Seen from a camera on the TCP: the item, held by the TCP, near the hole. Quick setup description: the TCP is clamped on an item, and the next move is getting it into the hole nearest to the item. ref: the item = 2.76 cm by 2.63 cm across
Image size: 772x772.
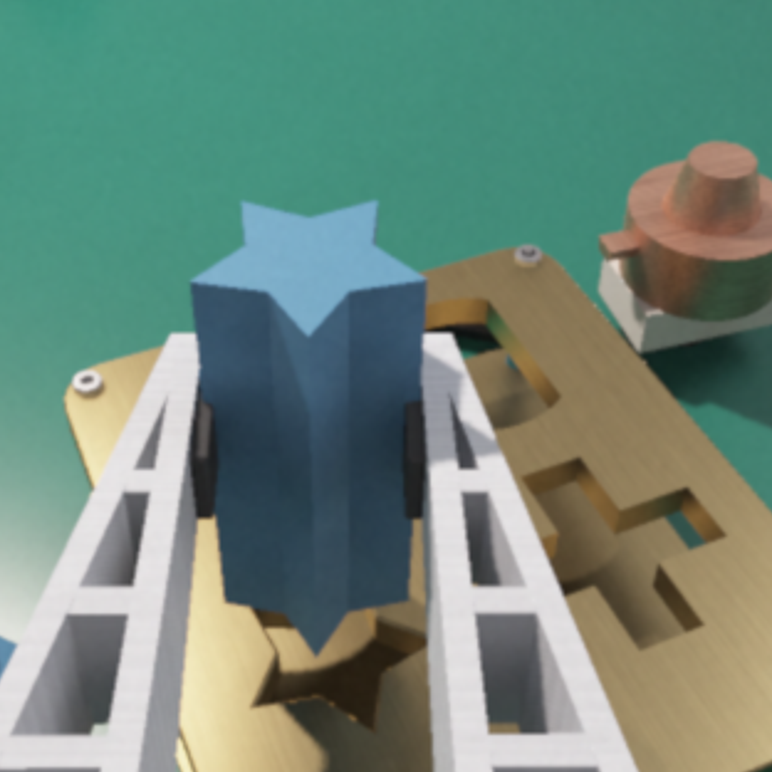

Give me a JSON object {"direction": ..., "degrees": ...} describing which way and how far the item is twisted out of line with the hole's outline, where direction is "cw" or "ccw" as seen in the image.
{"direction": "cw", "degrees": 21.6}
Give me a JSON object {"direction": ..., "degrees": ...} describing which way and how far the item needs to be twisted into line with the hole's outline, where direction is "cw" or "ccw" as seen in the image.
{"direction": "ccw", "degrees": 21.6}
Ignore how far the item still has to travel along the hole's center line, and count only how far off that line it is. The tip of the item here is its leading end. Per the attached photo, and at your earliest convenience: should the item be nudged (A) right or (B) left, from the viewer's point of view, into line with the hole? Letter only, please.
A
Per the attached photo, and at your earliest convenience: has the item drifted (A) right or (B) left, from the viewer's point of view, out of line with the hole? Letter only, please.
B
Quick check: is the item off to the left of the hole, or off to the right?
It's off to the left.
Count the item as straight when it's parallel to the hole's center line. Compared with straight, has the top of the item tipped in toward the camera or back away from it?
It has tipped 1.8 degrees back away from the camera.
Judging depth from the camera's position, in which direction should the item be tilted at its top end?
Toward the camera's position
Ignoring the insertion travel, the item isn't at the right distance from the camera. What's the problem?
It's too far from the camera.
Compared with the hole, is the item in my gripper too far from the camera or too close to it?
It's too far from the camera.
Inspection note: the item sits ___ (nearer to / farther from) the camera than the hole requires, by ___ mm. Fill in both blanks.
Farther from, 5.1 mm
